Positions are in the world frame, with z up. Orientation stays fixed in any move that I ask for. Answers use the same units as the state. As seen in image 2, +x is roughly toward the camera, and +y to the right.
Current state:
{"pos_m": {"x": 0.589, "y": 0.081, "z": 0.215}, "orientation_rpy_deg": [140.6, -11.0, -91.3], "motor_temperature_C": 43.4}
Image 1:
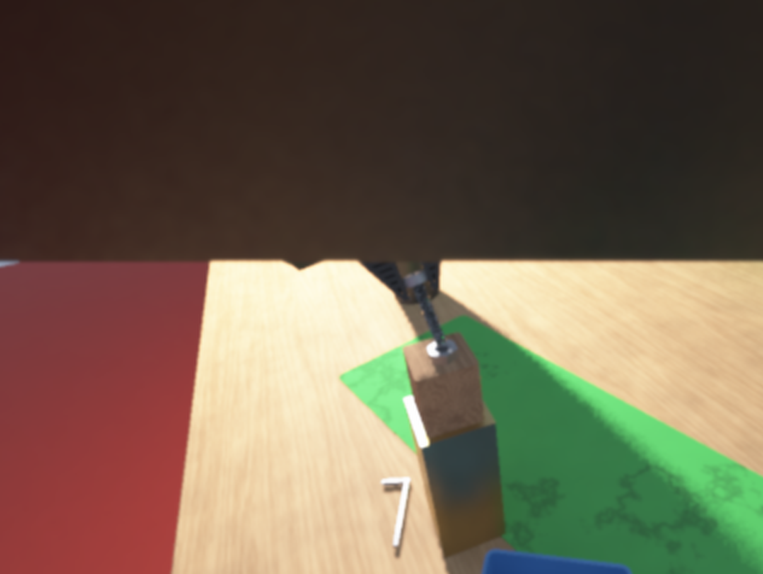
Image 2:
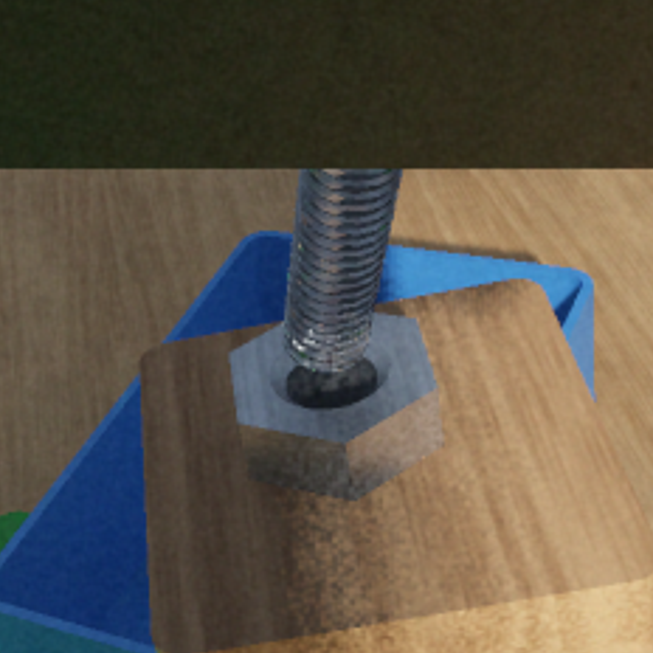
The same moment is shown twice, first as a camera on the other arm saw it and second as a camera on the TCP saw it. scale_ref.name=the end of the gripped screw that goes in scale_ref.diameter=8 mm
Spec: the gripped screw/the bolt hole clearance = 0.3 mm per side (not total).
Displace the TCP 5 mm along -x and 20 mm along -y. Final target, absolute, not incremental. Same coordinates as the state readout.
{"x": 0.584, "y": 0.061, "z": 0.215}
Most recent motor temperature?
43.4 C
